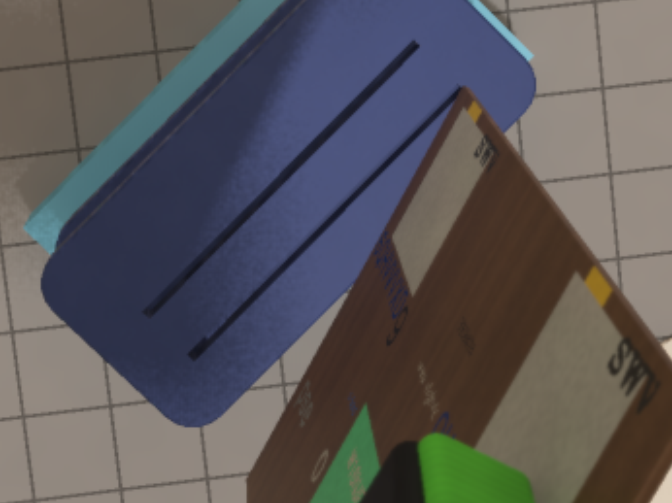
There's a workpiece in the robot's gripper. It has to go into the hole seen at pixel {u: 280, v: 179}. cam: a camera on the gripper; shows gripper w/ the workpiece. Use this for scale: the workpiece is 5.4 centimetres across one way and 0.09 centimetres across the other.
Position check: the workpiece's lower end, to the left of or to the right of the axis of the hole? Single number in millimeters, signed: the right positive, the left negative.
+7

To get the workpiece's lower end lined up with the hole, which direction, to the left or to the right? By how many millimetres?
7 mm left

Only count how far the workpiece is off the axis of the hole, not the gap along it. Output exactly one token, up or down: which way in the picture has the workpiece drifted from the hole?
down

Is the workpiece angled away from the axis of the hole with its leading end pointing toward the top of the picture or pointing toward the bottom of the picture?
Up

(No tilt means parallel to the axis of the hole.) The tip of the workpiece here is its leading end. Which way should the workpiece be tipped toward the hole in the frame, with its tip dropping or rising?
dropping

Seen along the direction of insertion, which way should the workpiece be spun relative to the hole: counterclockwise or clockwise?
It should be spun clockwise.

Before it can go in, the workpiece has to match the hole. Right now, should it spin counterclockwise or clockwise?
clockwise
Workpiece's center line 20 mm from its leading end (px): (371, 353)
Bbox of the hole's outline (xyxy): [146, 44, 415, 314]
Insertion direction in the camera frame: [-0.05, -0.09, 0.99]
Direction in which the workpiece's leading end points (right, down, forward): [-0.04, -0.16, 0.99]
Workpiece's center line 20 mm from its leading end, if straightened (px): (373, 340)
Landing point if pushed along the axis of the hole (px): (331, 215)
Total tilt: 4.2°
